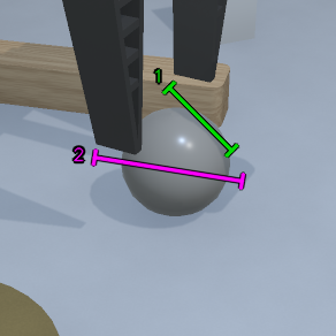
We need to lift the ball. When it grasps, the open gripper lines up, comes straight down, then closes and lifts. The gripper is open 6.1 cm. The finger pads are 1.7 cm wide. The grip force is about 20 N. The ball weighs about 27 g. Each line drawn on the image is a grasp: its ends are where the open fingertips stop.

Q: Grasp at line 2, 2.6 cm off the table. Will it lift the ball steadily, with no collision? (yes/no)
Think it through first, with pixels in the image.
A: Open fingertips: (94, 157) and (242, 181)
Way in: clear.
The fingers overlap it by 1.8 cm from their tips.
Width at the pads: 4.2 cm
Once gripped, the pads press on it about 15° from head-on.
Weight: about 27 g
Center of mass: (175, 162), 1.2 cm horizontally from the middle of where it's gripped
The pads can hold that.
Answer: yes
